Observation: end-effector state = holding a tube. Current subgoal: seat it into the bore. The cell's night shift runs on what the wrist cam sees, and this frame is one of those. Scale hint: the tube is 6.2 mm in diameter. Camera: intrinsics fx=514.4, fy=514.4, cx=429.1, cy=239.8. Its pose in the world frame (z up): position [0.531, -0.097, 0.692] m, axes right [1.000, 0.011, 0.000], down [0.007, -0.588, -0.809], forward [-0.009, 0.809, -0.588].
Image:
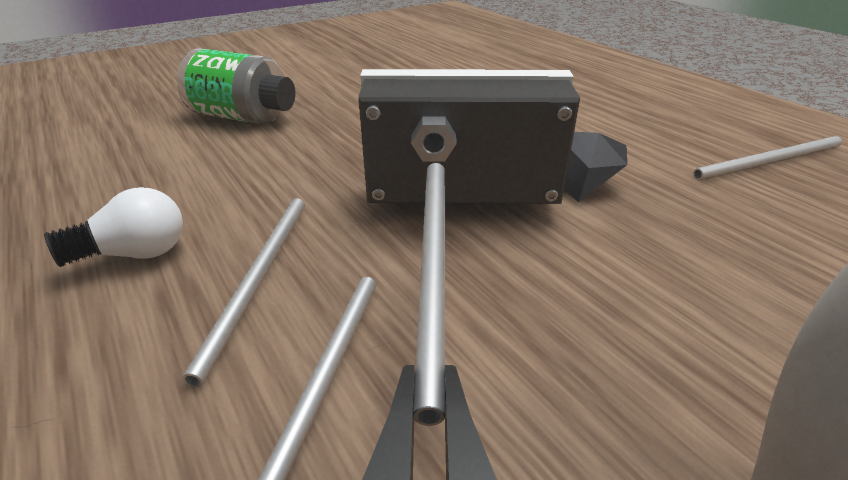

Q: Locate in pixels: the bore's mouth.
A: (433, 143)
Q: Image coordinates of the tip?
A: (435, 171)
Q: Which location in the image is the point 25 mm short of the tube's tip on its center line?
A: (434, 209)
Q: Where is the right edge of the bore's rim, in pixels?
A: (444, 143)
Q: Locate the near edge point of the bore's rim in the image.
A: (433, 133)
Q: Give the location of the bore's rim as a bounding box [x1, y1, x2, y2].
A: [423, 133, 444, 152]
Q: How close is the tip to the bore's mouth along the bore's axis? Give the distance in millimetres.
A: 19.6 mm
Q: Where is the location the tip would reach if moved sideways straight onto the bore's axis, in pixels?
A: (433, 168)
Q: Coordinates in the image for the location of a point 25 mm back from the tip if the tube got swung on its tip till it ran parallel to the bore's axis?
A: (435, 209)
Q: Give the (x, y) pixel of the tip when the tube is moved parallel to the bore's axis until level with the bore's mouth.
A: (435, 146)
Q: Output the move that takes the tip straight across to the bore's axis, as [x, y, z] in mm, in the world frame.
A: [-0.8, 0.0, 1.1]
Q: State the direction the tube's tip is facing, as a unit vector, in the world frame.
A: [0.01, 1.00, 0.00]
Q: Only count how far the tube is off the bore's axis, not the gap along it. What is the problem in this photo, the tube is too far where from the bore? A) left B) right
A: B
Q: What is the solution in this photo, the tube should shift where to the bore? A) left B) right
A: A
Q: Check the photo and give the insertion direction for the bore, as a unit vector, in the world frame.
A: [0.00, 1.00, 0.00]
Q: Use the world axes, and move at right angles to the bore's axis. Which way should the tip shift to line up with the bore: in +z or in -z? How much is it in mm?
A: 1.1 mm +z
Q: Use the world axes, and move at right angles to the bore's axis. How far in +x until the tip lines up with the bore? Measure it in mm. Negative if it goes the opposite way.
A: -0.8
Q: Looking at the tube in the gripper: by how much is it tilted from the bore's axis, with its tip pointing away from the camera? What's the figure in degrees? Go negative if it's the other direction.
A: 0
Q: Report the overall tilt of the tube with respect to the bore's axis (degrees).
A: 1
